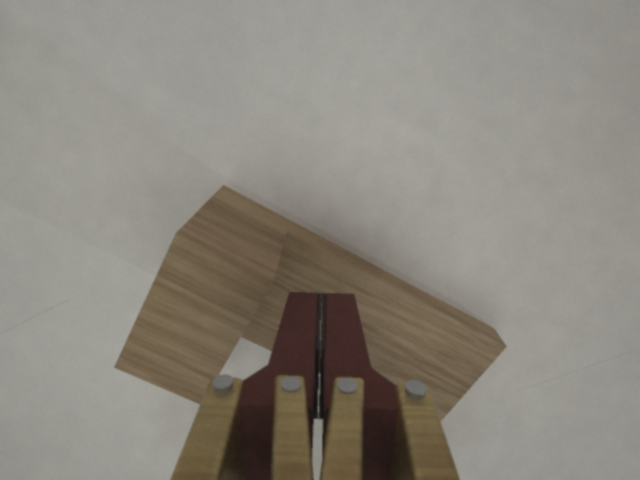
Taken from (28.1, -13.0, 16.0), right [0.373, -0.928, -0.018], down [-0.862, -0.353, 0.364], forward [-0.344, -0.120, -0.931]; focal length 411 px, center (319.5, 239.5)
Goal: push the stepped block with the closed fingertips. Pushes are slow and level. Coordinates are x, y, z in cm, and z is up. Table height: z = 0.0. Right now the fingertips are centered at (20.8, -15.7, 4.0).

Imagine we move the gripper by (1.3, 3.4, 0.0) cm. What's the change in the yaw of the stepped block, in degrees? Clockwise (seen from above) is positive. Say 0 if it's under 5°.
-14
